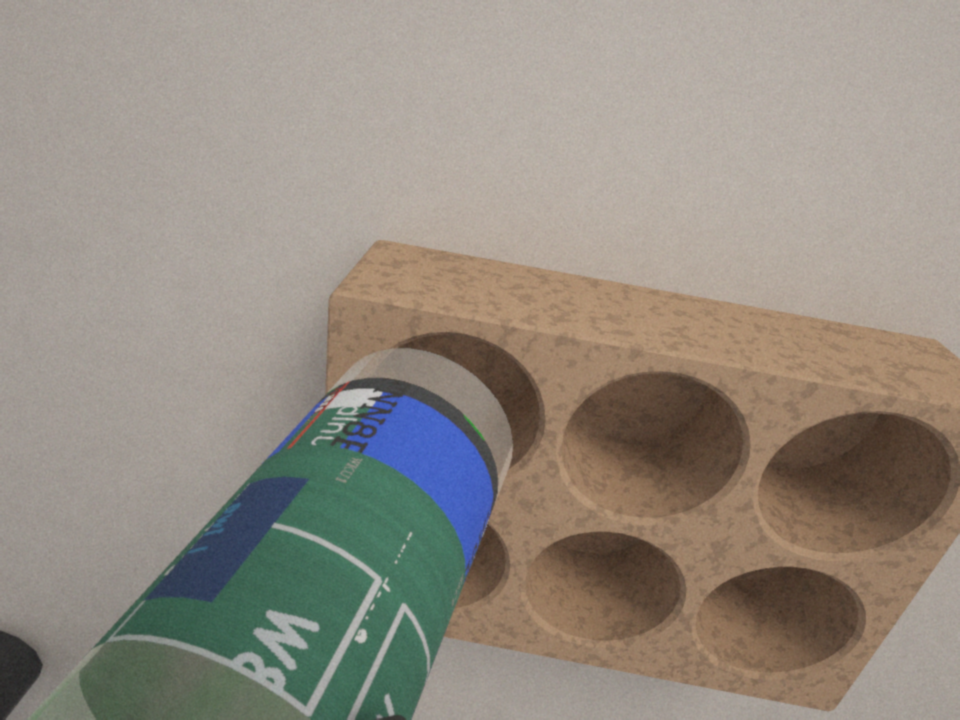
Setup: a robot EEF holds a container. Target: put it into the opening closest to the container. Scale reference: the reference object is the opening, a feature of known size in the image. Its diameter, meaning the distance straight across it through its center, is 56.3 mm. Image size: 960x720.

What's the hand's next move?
Swing the container's rear end 9.3° right and 4.6° closer to the camera, pivoting on its leading end. Move the container 7.0 mm right and 11.6 mm farther from the camera. Then push it straight in.
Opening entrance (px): (451, 416)
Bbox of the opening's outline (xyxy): [365, 337, 539, 485]
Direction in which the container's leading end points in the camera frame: [0.28, -0.48, 0.83]
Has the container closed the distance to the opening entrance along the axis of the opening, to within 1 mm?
No
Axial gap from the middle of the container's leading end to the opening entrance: 25.8 mm
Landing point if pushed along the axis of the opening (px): (438, 380)
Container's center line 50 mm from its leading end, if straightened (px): (377, 566)
